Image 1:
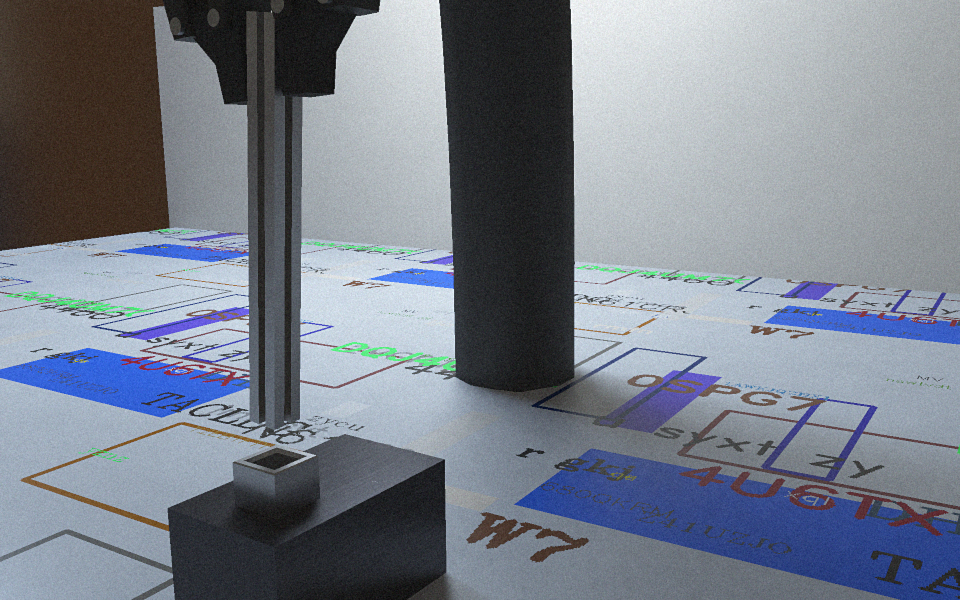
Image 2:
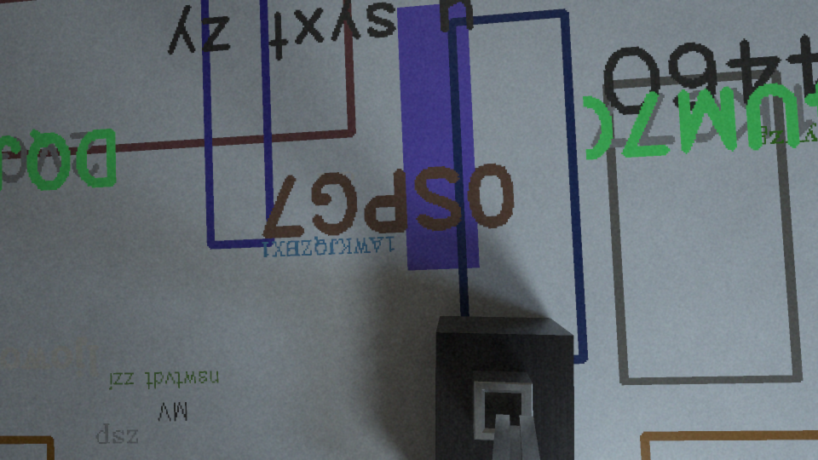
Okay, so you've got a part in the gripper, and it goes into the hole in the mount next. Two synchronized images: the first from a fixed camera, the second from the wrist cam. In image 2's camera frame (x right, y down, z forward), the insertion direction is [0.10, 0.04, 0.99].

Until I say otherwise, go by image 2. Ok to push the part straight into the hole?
No. Swing the part's tail end 5° right and 3° away from the camera, pivoting on its tip. Shift the part 1.4 mm left and 3.0 mm towards the camera. Then guide it straight in.
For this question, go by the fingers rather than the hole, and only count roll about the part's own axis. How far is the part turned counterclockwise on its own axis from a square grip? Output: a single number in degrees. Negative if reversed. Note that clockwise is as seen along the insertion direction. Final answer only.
0
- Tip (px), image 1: (274, 419)
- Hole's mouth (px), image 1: (275, 458)
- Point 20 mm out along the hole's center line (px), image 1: (271, 391)
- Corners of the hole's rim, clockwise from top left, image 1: (248, 460), (276, 449), (302, 456), (274, 468)
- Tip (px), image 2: (515, 433)
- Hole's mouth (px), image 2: (503, 411)
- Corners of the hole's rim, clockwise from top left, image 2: (485, 393), (521, 394), (521, 430), (485, 429)
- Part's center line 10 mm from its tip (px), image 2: (515, 447)
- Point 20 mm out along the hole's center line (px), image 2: (510, 437)
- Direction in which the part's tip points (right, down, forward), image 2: [0.20, 0.06, 0.98]
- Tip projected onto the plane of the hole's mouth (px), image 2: (510, 420)
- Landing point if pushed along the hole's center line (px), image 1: (276, 454)
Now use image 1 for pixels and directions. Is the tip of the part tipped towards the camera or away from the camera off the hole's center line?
Away
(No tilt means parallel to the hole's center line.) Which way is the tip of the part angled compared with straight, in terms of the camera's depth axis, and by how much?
Away from the camera, 5°
